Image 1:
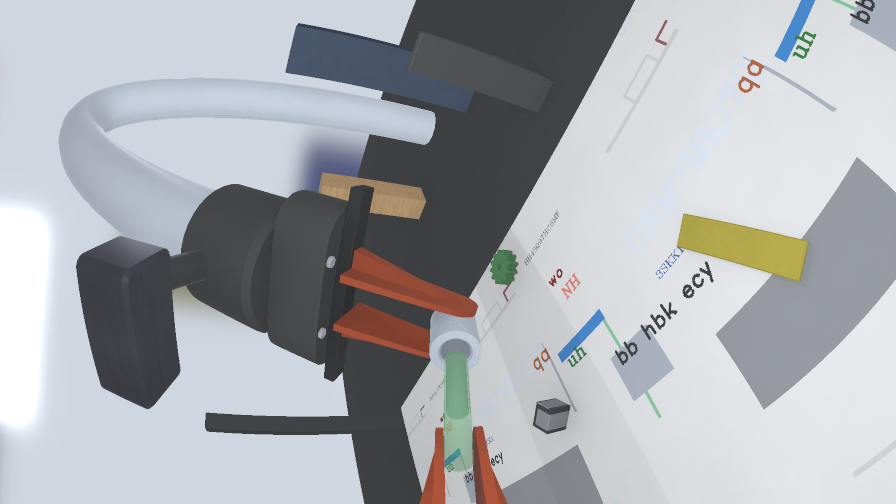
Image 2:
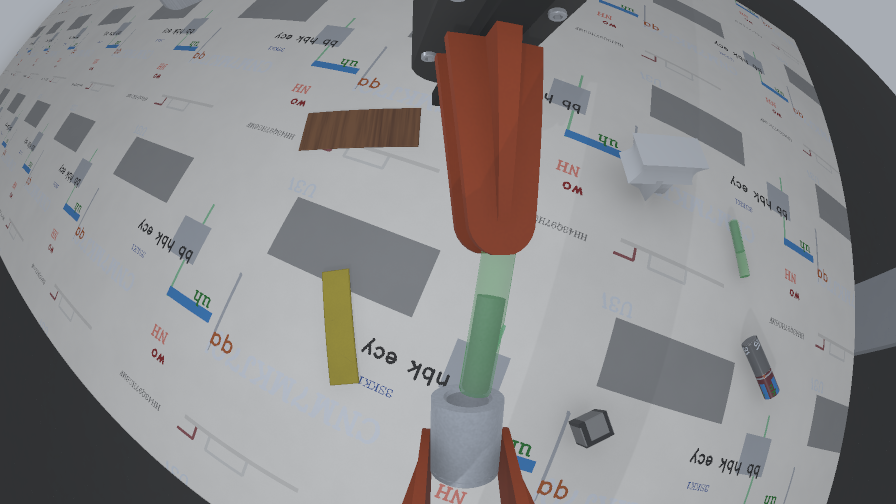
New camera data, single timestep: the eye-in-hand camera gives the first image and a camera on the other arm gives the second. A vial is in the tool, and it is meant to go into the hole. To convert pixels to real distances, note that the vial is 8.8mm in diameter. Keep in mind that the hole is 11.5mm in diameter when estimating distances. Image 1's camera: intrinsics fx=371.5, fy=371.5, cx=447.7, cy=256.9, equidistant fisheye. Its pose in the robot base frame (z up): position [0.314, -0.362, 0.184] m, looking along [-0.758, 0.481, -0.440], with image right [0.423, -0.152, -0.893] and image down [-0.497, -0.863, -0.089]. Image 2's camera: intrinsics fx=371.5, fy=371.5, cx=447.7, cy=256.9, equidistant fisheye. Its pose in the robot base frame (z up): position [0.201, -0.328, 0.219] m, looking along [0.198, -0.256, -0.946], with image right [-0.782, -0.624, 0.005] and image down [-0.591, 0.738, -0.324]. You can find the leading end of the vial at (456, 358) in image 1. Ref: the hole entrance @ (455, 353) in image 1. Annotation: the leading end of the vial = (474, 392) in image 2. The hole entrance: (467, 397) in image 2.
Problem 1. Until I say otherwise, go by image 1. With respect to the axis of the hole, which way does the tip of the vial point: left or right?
Right
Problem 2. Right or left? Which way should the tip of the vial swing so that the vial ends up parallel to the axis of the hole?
Left
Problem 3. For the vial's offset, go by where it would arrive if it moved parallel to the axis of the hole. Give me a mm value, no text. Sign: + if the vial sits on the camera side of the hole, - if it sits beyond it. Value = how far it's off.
-2
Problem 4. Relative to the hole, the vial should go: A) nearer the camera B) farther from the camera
A
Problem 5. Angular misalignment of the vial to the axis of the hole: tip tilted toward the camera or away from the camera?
Toward
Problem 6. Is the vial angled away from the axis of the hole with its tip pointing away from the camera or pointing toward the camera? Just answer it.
Toward
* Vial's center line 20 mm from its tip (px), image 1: (457, 398)
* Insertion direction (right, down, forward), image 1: [-0.03, -0.33, 0.94]
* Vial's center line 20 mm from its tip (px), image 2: (487, 321)
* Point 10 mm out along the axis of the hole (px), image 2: (469, 362)
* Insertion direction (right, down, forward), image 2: [-0.02, 1.00, 0.04]
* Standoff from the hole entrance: 1 mm
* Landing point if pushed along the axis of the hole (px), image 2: (474, 396)
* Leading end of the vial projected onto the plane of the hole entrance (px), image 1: (455, 357)
